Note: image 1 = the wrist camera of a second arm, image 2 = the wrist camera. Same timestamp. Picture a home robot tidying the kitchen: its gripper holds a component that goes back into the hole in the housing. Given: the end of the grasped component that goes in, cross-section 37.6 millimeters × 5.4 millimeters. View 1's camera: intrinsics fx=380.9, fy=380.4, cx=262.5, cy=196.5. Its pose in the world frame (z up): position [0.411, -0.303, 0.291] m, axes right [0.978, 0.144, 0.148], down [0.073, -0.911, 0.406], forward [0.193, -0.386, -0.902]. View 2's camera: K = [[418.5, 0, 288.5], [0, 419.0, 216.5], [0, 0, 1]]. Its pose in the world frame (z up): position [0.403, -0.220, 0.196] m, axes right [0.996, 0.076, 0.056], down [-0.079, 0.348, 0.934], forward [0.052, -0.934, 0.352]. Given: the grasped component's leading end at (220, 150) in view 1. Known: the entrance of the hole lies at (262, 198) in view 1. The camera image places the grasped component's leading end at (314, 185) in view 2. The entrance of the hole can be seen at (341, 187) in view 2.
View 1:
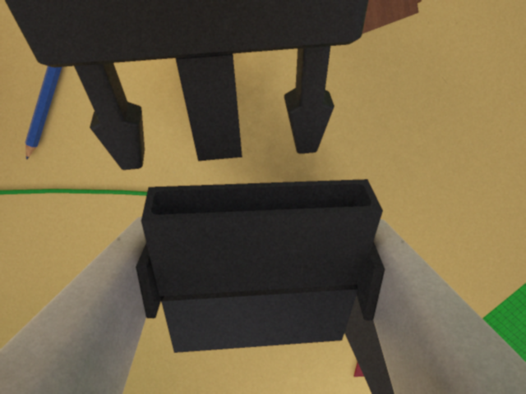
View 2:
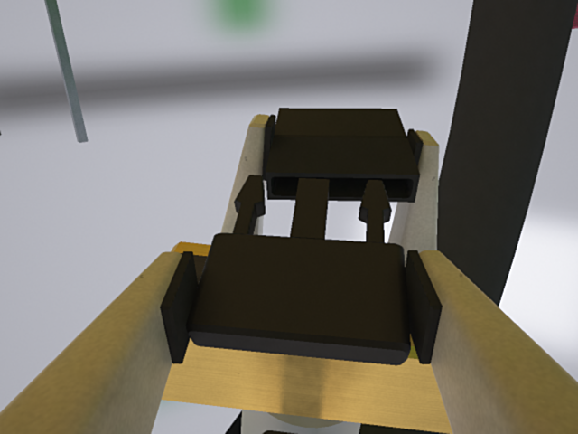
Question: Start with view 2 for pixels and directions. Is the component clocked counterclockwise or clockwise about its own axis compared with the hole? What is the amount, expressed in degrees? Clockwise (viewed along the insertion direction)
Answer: counterclockwise, 1 deg
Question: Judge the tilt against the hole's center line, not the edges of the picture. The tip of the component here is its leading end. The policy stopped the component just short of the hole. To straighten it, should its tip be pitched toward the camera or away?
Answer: Its tip should be pitched away from the camera.
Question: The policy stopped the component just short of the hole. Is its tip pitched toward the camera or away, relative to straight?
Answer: Its tip is pitched toward the camera.
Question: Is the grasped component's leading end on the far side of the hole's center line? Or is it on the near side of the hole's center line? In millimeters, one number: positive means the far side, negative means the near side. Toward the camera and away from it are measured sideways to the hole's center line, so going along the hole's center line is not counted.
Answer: -5.5
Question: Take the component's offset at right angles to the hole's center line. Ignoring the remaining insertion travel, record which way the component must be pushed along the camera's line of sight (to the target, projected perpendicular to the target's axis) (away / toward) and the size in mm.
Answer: Away, 5.5 mm
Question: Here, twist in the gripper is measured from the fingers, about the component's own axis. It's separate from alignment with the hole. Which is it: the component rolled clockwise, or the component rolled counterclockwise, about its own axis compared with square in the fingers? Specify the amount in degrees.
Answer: counterclockwise, 2 deg
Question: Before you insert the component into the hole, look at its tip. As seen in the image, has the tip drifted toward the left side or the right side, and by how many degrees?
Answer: The right side, 4 degrees
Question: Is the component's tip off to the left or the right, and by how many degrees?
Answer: The right, 4°
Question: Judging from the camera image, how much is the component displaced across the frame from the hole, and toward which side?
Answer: 7.0 mm toward the left
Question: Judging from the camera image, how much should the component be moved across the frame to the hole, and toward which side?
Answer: 7.0 mm toward the right
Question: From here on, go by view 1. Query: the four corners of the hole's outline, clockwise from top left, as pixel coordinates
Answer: (154, 191), (363, 183), (373, 205), (150, 215)
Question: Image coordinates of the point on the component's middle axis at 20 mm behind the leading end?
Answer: (203, 43)
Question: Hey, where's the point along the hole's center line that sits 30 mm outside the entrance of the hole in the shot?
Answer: (269, 19)
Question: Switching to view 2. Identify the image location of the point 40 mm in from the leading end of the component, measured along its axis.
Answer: (296, 329)
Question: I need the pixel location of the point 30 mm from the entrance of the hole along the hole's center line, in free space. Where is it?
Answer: (345, 263)
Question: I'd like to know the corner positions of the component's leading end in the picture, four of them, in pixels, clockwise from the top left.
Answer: (248, 174), (383, 180), (380, 195), (250, 189)
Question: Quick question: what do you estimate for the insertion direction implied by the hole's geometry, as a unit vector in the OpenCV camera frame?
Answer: [0.07, -0.60, 0.79]
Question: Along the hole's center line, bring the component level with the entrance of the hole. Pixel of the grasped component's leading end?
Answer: (314, 170)
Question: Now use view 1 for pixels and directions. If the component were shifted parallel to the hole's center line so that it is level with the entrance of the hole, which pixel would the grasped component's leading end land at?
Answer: (221, 181)
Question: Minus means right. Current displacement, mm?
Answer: 7.5 mm
